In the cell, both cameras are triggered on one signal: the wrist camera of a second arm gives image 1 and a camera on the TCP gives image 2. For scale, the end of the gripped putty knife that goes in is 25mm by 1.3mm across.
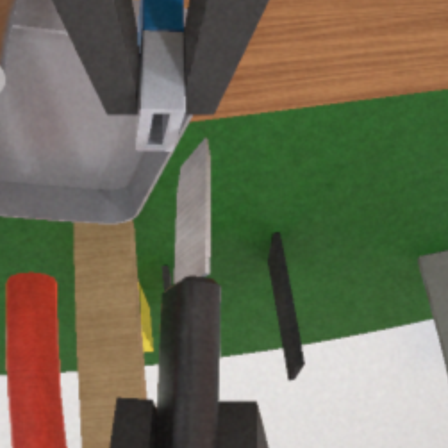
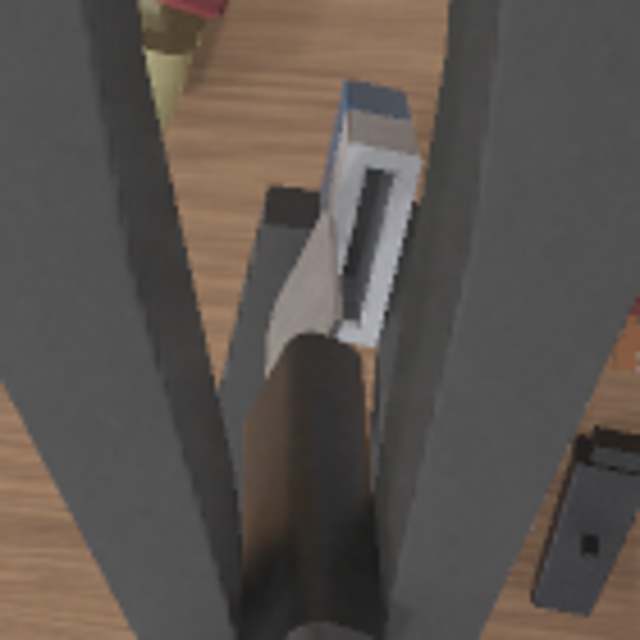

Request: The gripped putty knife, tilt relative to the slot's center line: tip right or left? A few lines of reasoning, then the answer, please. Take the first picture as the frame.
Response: Tip at [193, 153]
50 mm back along its center line: [189, 316]
If it were straight, that would be at [195, 318]
The difference has a component of 6.3 px left
At about 3.58 px/mm, that's 6.3 / 3.58 = 1.8 mm
Its tail end leans asin(1.8 / 50) = 2° that way, so its tip points right
Answer: Right
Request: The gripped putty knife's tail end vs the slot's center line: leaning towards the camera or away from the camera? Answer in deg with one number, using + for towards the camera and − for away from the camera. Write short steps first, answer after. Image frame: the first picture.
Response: If it were straight, the gripped putty knife would be seen about 71° from end-on
It's seen about 63° from end-on
Its tail end leans 71 - 63 = 8° towards the camera, so its tip points away from the camera
Answer: 8
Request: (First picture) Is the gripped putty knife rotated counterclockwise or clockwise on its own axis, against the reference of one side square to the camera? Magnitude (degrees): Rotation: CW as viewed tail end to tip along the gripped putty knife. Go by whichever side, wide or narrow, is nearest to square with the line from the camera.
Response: Clockwise, 20°
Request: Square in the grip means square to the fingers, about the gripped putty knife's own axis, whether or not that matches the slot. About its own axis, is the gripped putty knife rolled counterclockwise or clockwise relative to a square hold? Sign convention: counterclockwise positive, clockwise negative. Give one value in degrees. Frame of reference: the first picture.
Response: -25
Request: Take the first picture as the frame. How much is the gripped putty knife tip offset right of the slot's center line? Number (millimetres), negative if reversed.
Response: 10.9
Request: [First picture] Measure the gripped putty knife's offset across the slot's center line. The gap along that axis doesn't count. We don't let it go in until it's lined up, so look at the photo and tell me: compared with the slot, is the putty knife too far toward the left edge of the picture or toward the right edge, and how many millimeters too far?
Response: Toward the right edge, 10.9 mm
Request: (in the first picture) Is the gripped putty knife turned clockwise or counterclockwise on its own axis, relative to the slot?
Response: Clockwise
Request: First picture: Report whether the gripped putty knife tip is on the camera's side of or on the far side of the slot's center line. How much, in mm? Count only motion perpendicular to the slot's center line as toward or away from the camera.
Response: Camera's side, 0.9 mm
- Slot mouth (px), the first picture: [158, 132]
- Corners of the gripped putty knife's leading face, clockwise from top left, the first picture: [204, 138], [207, 138], [183, 166], [181, 166]
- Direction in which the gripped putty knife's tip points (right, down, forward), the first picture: [0.04, -0.87, 0.49]
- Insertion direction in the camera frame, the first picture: [0.00, -0.93, 0.36]
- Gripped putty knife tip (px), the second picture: [300, 260]
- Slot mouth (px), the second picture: [363, 247]
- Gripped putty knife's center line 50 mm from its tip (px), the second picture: [304, 423]
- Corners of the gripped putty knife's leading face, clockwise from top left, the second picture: [323, 210], [327, 211], [277, 308], [274, 307]
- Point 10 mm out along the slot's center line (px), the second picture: [365, 266]
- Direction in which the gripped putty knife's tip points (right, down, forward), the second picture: [-0.02, -0.70, 0.72]
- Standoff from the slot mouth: 7.3 mm
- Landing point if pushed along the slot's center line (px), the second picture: [300, 246]
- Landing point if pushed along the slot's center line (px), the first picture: [193, 130]
